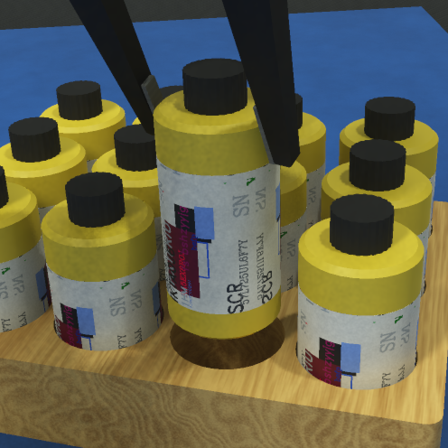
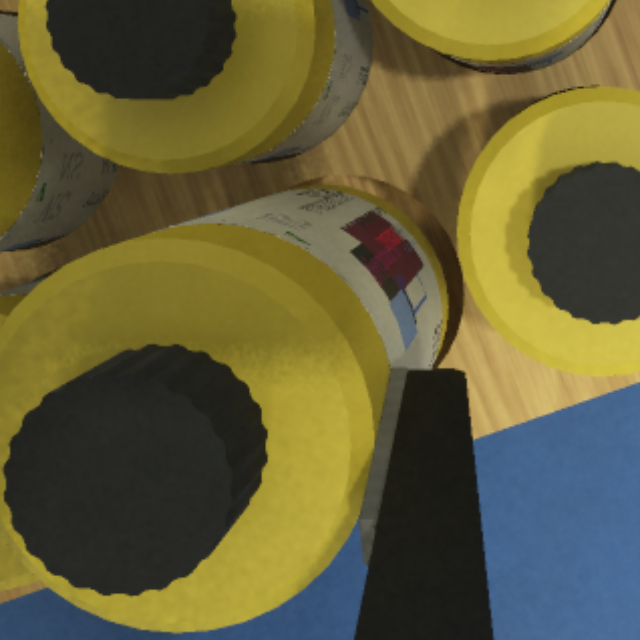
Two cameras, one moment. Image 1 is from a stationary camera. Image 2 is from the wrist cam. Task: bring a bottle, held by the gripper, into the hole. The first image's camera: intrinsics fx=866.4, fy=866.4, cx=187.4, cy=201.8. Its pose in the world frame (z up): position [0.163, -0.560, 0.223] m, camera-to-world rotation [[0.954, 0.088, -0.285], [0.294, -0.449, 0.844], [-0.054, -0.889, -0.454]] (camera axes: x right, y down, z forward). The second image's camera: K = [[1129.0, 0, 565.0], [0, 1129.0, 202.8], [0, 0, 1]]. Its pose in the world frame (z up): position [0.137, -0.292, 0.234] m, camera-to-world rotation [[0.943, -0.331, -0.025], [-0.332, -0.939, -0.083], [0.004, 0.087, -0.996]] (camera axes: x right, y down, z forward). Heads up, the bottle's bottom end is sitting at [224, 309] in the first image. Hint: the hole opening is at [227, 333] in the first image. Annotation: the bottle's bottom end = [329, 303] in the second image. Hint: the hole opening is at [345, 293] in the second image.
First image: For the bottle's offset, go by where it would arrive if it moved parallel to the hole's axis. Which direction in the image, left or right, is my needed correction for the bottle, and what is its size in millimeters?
Right, 1 mm
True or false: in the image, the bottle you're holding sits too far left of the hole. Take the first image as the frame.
True
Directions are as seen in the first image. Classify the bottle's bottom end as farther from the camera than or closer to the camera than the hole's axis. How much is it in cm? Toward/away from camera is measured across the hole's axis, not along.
0.0 cm
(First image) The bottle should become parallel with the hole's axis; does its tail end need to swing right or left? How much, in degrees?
0°
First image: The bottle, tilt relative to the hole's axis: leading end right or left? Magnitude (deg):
0°
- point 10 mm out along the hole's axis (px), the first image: [226, 310]
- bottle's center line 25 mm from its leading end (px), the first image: [221, 249]
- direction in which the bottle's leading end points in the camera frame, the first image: [0.05, 0.89, 0.45]
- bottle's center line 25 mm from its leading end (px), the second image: [294, 333]
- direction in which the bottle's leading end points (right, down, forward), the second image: [0.00, -0.09, 1.00]
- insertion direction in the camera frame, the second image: [0.00, -0.09, 1.00]
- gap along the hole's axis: 1.0 cm
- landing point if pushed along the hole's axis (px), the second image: [340, 293]
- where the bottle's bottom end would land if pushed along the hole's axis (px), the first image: [225, 332]
